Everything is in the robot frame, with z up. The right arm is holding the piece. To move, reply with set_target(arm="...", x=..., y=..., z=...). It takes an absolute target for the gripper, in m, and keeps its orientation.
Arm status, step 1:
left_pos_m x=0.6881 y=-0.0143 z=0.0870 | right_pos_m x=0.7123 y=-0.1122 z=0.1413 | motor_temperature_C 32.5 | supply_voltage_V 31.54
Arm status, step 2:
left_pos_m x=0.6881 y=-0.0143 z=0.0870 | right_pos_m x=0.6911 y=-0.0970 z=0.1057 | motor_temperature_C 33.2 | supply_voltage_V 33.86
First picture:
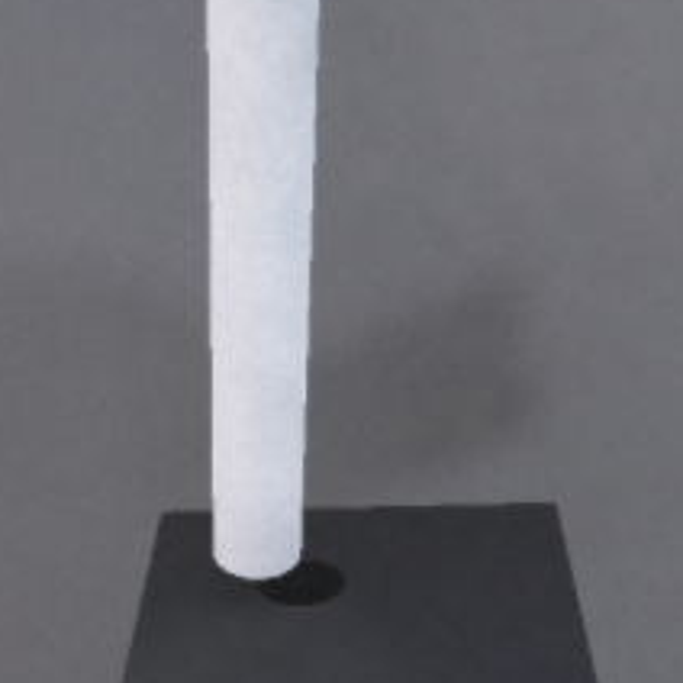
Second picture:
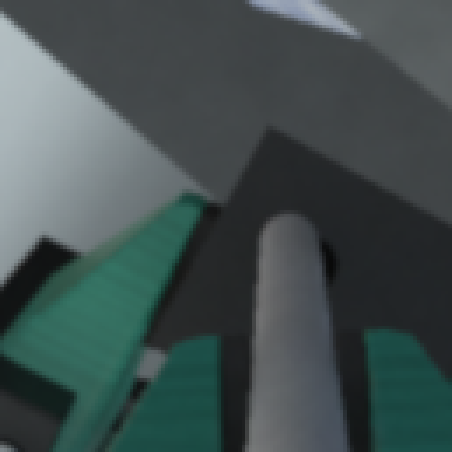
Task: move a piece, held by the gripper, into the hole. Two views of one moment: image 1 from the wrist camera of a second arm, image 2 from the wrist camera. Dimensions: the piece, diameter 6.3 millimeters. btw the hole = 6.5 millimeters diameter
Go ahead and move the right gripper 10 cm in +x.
set_target(arm="right", x=0.7911, y=-0.0970, z=0.1057)
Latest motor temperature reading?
33.2 C
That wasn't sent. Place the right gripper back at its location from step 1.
set_target(arm="right", x=0.7123, y=-0.1122, z=0.1413)
